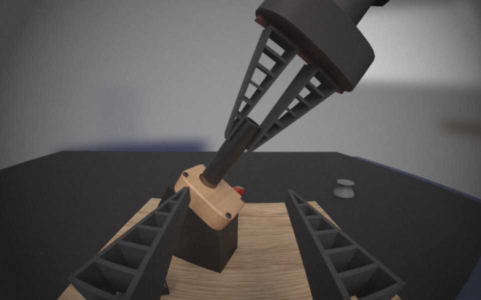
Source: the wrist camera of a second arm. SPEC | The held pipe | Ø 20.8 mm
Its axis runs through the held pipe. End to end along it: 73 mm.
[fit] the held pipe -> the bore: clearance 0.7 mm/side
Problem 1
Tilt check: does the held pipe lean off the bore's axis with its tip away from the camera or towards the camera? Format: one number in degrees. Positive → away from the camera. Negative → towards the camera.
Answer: 0.0

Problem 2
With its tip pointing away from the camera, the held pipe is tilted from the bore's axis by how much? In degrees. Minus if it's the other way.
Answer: 0.0

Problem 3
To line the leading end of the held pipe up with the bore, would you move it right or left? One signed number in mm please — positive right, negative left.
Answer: -0.2
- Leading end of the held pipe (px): (211, 177)
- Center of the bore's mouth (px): (208, 180)
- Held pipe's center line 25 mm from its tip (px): (224, 160)
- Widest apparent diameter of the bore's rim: 21 px
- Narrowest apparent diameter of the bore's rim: 11 px
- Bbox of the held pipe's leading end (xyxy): [202, 170, 219, 184]
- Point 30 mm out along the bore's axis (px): (223, 160)
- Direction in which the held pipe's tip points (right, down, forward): [-0.58, 0.75, 0.32]
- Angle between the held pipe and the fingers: 0.0°
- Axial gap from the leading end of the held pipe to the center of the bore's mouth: 5.0 mm
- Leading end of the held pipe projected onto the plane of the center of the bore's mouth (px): (208, 180)
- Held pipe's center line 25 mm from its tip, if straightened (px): (223, 160)
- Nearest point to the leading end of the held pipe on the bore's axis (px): (210, 177)
